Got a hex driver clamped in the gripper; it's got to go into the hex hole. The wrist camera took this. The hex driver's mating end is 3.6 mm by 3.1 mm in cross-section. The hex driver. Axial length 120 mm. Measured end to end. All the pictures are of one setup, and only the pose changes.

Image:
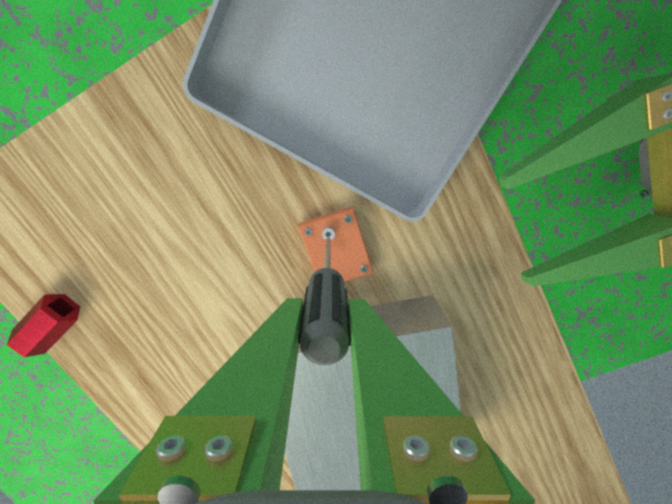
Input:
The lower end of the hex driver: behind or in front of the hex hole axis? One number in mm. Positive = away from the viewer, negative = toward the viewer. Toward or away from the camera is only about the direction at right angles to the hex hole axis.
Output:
0.1
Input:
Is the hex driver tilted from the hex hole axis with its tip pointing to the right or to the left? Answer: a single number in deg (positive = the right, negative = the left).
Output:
0
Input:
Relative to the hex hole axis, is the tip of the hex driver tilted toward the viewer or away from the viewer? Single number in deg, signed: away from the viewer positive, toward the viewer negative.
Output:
0
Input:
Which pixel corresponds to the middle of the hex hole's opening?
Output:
(328, 234)

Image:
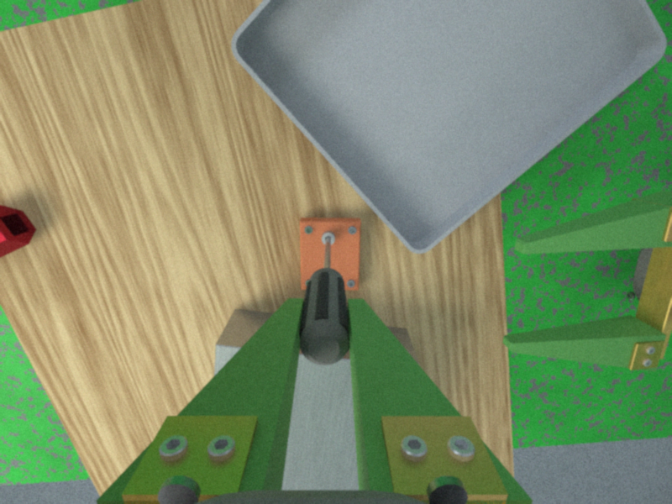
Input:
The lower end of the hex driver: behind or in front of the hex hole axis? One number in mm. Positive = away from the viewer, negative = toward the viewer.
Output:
0.0
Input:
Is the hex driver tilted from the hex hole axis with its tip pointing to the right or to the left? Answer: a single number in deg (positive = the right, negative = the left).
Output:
0
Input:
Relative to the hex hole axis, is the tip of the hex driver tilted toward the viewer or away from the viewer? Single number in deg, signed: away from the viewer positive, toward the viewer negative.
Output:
0
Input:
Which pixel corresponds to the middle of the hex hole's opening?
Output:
(328, 239)

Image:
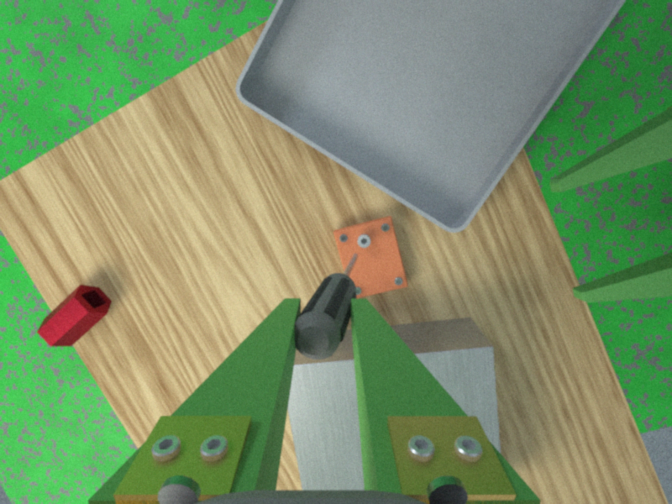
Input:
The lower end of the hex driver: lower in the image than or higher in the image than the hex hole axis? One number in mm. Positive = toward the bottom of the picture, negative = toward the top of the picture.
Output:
8.1
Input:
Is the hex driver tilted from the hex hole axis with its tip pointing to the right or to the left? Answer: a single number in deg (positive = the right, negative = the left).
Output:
5
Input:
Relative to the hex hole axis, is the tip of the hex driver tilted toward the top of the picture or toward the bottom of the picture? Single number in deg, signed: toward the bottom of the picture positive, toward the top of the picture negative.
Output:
-1
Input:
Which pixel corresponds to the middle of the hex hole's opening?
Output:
(364, 241)

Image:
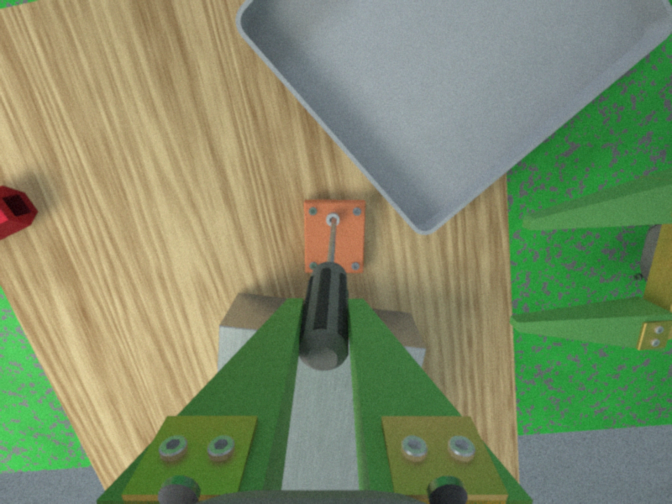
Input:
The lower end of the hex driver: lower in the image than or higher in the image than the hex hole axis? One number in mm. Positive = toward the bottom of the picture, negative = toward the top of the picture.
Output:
-1.3
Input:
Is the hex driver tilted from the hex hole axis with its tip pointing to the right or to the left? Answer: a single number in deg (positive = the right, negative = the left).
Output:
2
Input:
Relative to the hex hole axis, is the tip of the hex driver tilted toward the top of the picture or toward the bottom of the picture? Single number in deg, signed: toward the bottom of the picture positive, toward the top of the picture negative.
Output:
-8
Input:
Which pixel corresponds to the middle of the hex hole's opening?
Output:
(332, 220)

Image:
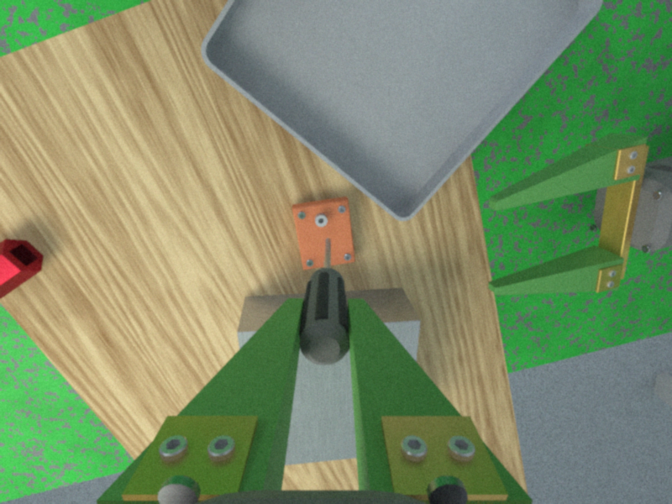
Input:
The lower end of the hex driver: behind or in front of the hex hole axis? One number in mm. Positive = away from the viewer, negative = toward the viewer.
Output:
4.2
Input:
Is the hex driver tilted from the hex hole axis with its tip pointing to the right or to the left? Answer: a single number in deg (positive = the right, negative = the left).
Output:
5
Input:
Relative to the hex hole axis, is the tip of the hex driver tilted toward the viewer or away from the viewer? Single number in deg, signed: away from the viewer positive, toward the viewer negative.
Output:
6
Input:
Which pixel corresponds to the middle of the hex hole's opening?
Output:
(321, 221)

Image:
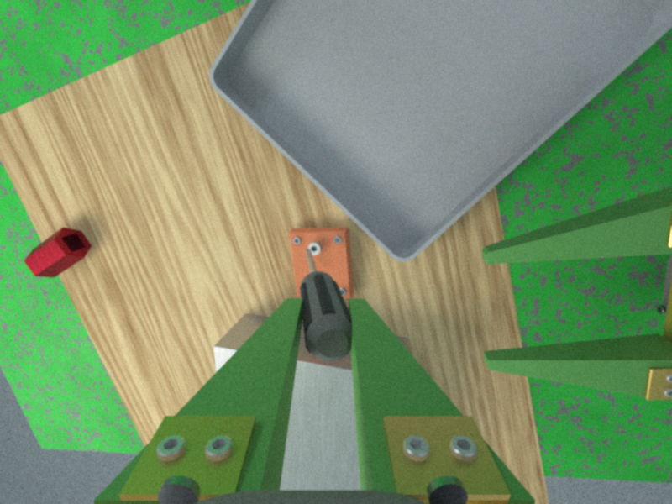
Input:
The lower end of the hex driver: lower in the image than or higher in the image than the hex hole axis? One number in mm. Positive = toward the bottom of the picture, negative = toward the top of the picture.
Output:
-1.8
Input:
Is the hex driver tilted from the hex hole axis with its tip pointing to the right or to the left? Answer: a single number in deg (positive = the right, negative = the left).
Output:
-21
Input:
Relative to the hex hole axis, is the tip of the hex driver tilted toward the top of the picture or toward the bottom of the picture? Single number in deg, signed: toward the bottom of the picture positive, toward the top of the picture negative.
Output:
5
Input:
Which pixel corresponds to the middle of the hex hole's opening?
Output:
(314, 249)

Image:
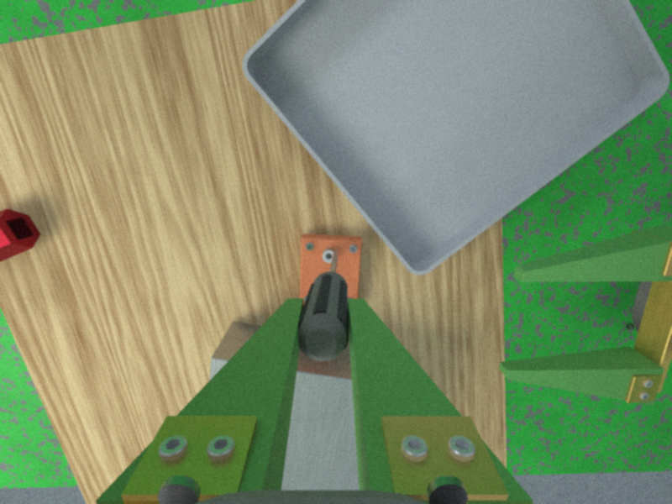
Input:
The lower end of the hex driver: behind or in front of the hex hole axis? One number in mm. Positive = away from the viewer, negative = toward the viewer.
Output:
-3.6
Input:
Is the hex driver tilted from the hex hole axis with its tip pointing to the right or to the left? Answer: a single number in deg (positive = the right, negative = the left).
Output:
2
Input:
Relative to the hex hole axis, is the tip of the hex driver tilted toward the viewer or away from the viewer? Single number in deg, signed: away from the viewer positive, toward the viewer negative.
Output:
3
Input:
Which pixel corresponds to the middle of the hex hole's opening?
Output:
(328, 256)

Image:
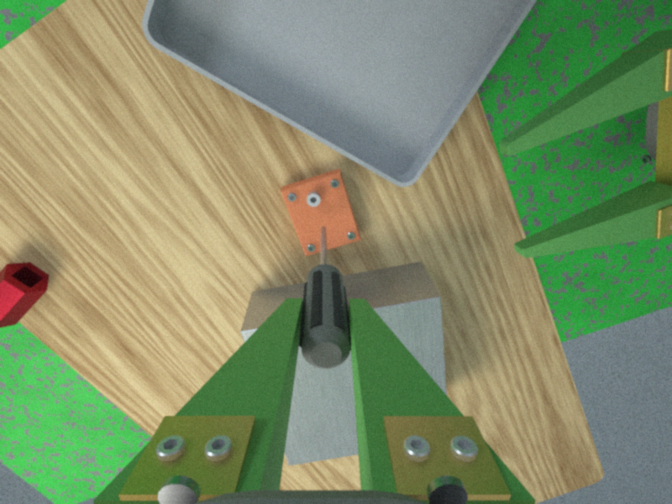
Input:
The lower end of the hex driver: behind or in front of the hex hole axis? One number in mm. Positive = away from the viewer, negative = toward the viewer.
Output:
16.0
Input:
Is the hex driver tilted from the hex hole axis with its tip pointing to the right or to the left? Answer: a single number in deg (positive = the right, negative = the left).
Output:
1
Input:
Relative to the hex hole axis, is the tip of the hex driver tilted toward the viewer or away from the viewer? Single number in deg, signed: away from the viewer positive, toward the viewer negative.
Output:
3
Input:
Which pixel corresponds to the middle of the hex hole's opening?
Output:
(313, 200)
